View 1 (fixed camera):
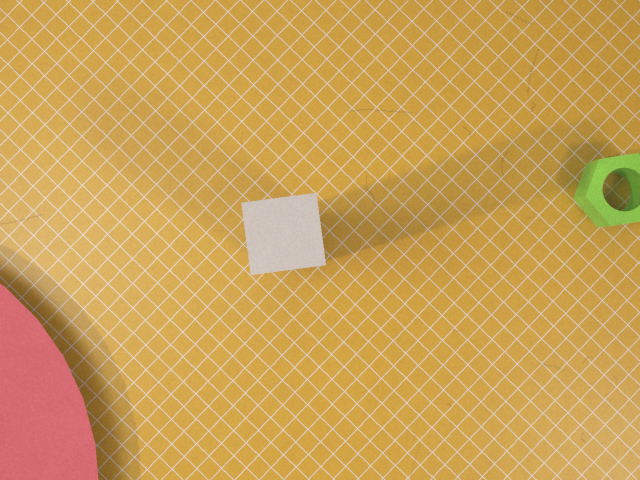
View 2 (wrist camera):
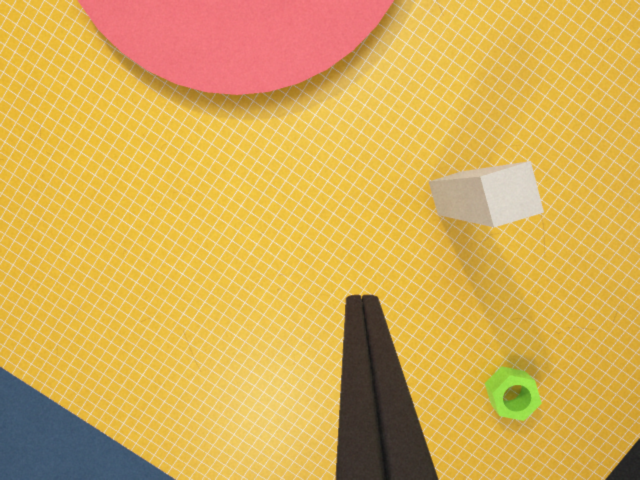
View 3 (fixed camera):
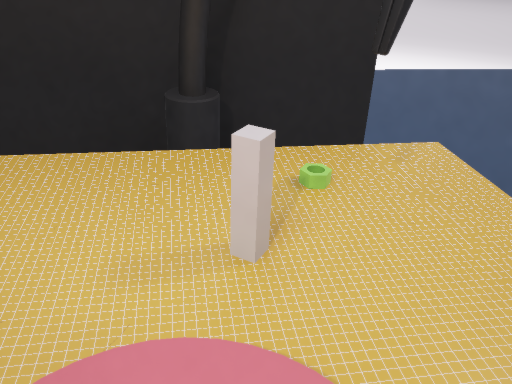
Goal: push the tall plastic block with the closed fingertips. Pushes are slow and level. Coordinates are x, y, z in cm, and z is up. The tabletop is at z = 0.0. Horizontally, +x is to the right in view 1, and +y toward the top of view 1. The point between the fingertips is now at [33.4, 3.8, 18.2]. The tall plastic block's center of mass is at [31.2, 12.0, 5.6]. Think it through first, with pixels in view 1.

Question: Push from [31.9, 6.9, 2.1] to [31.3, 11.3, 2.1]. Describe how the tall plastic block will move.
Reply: Center of mass: [290, 237]
Path: [308, 350] to [295, 256]
The line of the push goes through the center of mass.
That leaves almost no lever to turn it.
Answer: It slides along with almost no turn.
